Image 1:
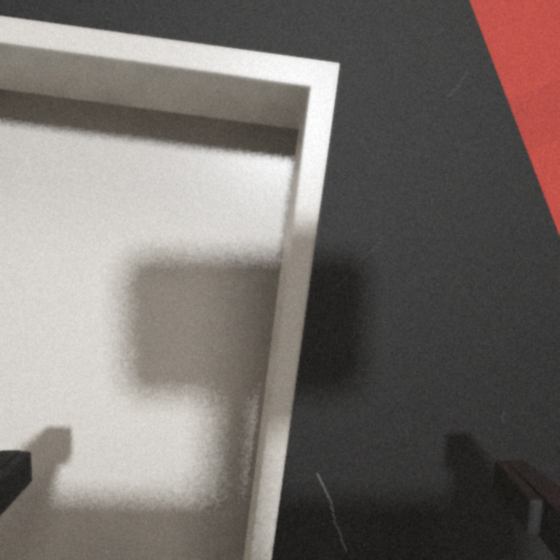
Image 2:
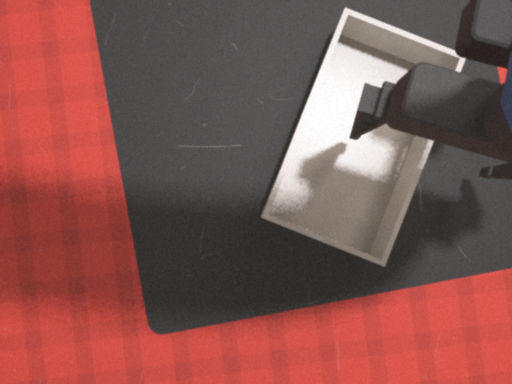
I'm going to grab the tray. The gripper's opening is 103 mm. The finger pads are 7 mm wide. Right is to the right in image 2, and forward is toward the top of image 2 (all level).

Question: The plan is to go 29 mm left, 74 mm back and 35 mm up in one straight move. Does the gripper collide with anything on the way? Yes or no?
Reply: No
